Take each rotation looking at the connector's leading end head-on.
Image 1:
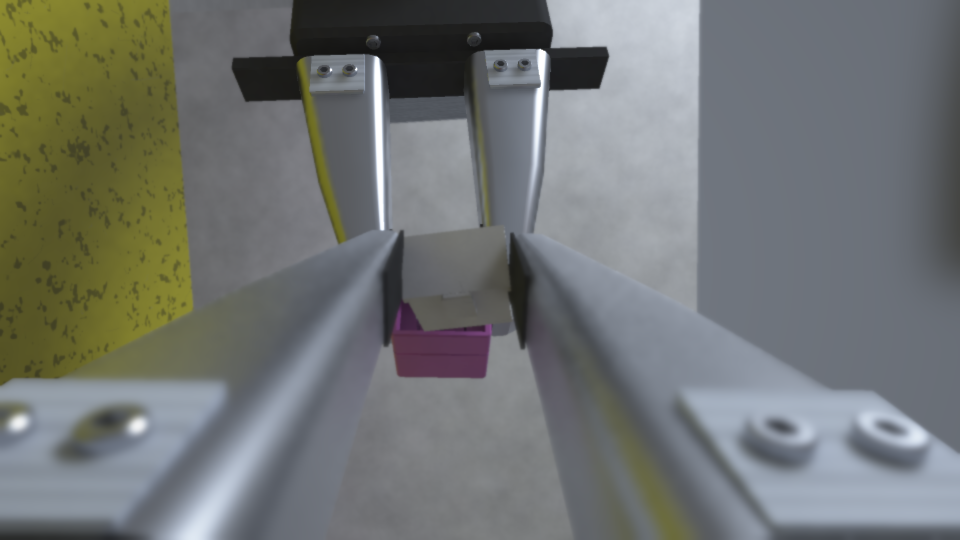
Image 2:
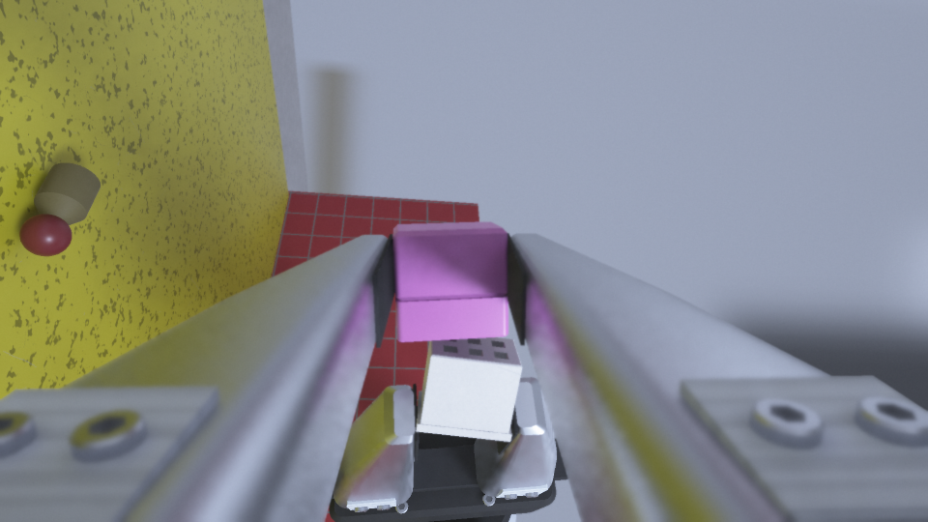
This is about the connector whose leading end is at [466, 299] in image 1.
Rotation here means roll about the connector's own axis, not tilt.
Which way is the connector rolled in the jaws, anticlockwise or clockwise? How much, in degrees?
Clockwise, 4°
